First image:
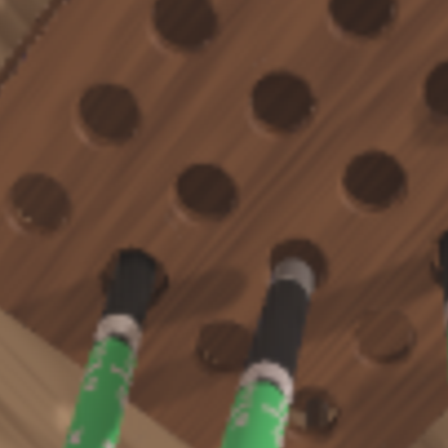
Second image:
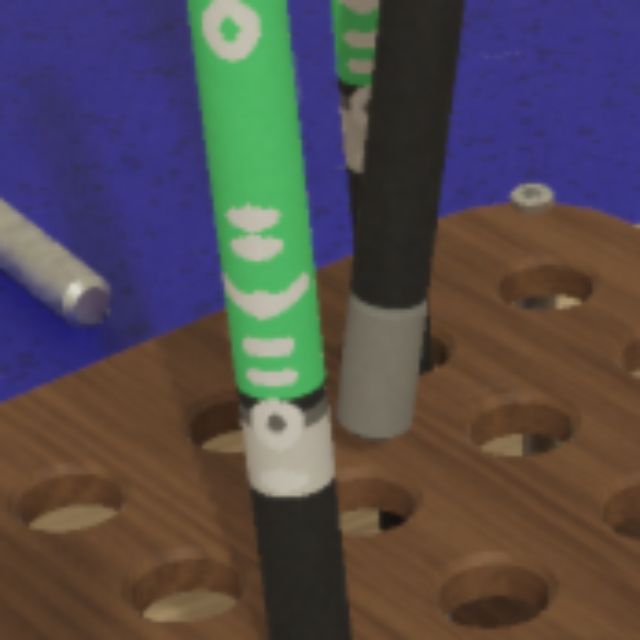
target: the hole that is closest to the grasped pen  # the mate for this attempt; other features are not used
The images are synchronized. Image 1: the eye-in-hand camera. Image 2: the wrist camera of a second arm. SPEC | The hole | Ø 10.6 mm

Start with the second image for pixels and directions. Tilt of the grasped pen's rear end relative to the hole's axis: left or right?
right

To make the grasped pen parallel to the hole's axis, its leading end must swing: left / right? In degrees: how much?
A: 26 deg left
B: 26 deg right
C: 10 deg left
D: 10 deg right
D
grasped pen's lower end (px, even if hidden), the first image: (292, 279)
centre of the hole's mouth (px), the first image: (296, 269)
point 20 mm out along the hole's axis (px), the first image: (292, 318)
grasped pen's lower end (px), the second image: (373, 425)
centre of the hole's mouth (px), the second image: (360, 500)
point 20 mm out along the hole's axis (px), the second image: (342, 320)
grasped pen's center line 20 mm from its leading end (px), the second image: (394, 240)
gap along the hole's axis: 8 mm
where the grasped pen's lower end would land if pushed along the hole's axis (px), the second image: (380, 499)
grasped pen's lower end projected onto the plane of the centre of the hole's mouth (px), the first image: (294, 259)

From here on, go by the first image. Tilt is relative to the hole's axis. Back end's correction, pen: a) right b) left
a
